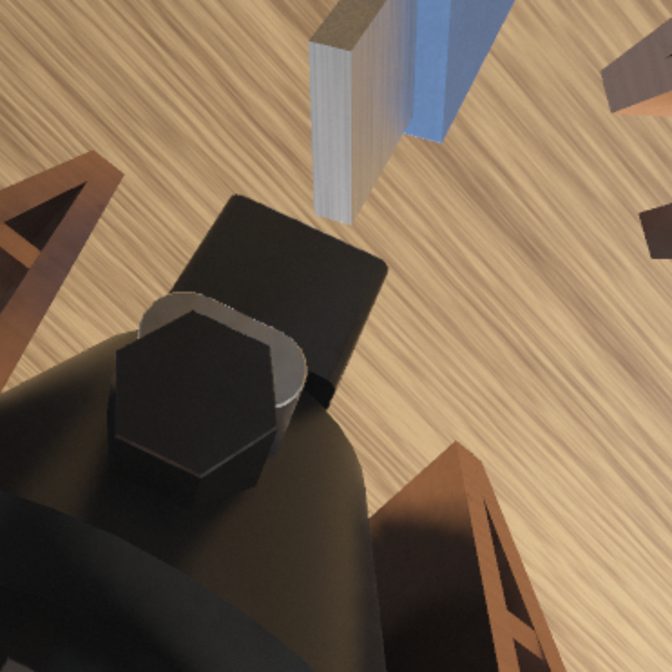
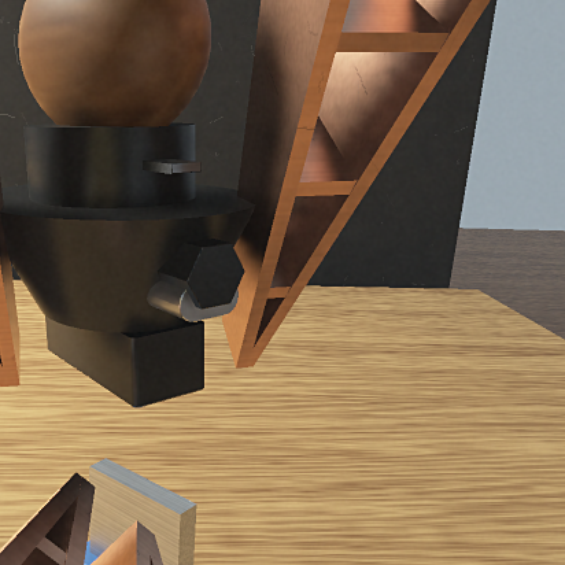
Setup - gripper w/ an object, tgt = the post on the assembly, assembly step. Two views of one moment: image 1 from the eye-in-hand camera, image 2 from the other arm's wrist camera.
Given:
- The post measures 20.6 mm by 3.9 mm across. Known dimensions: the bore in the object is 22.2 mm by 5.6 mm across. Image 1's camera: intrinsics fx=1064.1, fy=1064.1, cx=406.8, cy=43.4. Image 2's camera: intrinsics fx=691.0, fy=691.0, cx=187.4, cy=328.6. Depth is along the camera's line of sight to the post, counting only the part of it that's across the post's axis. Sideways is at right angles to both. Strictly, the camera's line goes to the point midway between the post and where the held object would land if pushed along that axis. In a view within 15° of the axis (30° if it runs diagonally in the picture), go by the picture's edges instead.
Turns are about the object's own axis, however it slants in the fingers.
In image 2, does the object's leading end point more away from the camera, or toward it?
away
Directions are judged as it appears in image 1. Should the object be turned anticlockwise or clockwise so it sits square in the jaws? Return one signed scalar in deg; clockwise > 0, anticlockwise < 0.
24
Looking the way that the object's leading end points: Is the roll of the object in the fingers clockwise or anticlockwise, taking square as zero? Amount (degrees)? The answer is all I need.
24 degrees anticlockwise
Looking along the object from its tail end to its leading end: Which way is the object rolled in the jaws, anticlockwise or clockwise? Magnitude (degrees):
24 degrees anticlockwise
